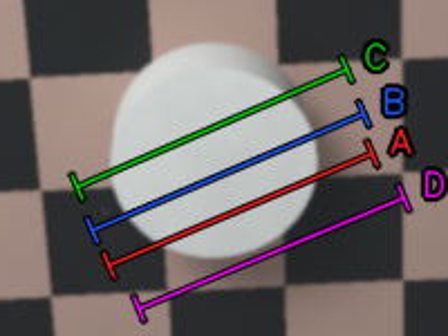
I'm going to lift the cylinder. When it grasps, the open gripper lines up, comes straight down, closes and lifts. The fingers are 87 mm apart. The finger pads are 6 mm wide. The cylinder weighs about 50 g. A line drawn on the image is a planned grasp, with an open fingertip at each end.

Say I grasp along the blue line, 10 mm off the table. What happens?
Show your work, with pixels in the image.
Open fingertips: (92, 230) and (363, 113)
Way in: clear.
The fingers overlap it by 12 mm from their tips.
Width at the pads: 56 mm
Once gripped, the pads press on it about 10° from head-on.
Weight: about 50 g
Center of mass: (212, 149), 9 mm horizontally from the middle of where it's gripped
The pads can hold that.
Answer: It's held firmly, and lifts cleanly.
